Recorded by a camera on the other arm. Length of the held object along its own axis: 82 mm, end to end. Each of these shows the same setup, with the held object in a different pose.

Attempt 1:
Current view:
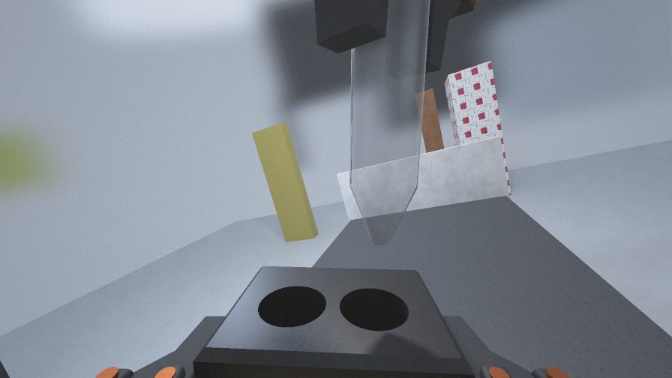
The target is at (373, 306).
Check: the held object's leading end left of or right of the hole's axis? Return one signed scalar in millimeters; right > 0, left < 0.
1.5
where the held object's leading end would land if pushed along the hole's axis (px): (377, 309)

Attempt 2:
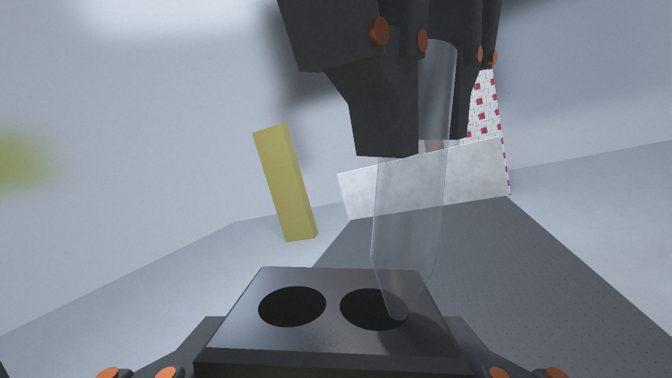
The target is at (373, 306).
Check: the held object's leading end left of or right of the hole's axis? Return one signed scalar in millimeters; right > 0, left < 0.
7.9
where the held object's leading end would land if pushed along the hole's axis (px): (397, 317)

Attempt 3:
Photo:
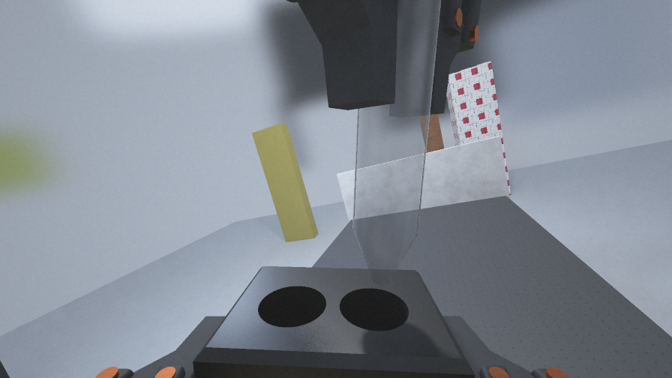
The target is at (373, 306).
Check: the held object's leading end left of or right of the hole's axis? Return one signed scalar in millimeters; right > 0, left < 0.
2.2
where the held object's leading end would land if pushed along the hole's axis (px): (379, 308)

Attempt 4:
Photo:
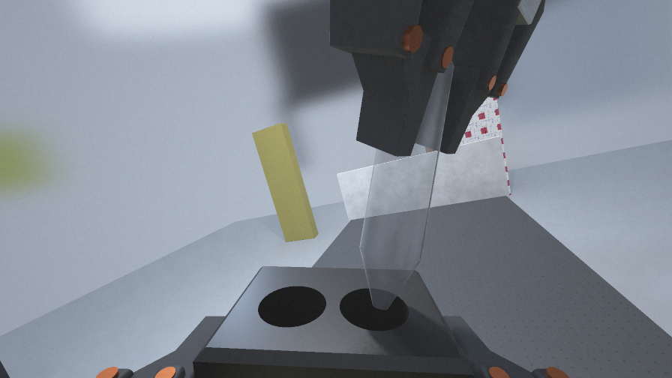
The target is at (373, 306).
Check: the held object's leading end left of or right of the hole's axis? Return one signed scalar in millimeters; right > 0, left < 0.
2.3
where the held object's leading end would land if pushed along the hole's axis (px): (380, 310)

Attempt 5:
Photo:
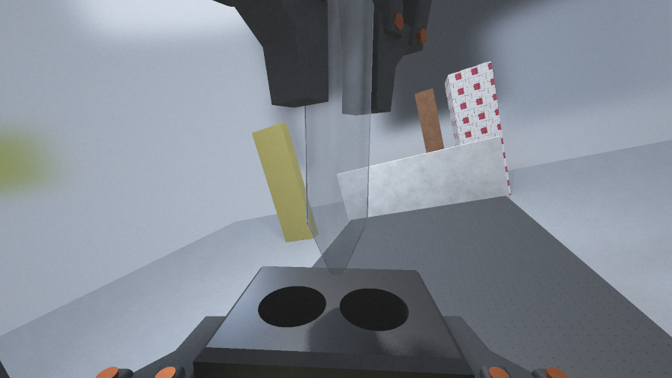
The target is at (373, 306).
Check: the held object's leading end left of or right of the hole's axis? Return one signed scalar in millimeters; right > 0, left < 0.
-13.0
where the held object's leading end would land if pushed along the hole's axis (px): (336, 300)

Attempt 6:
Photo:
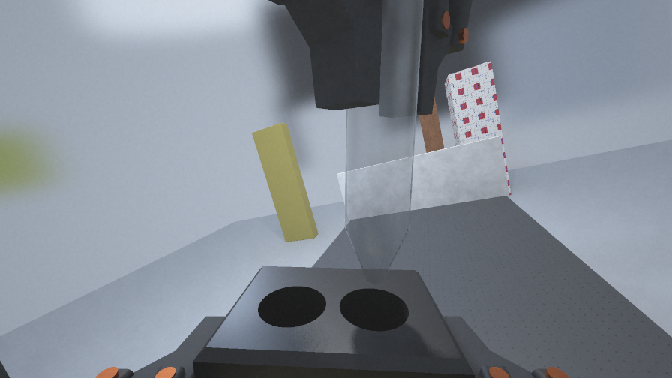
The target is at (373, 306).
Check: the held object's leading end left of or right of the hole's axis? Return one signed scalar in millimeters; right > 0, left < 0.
0.0
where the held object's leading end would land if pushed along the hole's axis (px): (373, 306)

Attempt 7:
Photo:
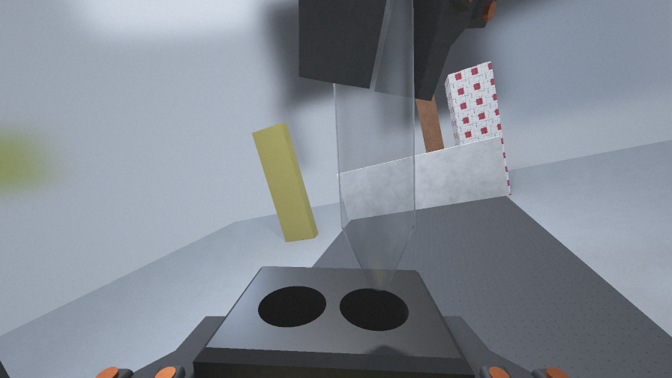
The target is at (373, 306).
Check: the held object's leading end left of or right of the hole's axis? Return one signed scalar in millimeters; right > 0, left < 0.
1.5
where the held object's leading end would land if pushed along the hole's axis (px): (377, 330)

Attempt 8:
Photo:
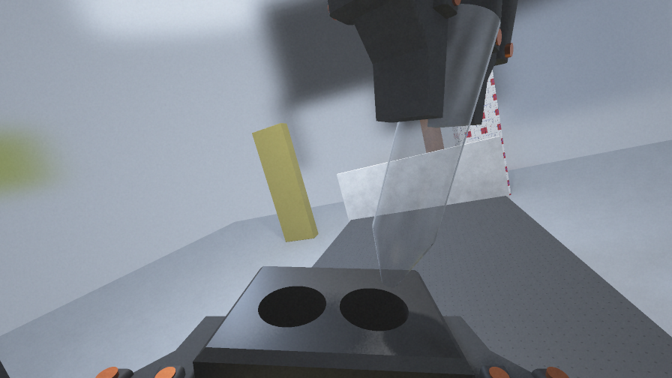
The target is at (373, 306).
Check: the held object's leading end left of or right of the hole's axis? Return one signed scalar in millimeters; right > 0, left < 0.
4.9
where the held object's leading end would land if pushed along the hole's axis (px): (387, 304)
